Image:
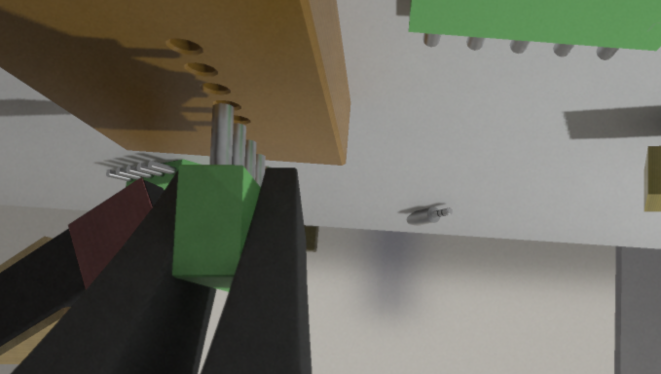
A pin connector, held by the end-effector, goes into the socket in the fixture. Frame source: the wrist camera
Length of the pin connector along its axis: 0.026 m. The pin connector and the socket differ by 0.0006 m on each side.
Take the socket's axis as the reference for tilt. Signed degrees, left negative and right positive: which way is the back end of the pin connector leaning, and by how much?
+3°
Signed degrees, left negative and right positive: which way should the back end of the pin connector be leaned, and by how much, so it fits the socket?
-3°
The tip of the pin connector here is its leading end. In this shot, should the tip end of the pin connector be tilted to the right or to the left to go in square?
It should be tilted to the right.
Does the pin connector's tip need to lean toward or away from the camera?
It needs to lean toward the camera.
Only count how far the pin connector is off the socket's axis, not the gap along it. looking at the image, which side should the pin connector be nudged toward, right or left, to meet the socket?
left
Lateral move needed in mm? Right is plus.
-6 mm
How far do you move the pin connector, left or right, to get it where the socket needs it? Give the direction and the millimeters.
6 mm left
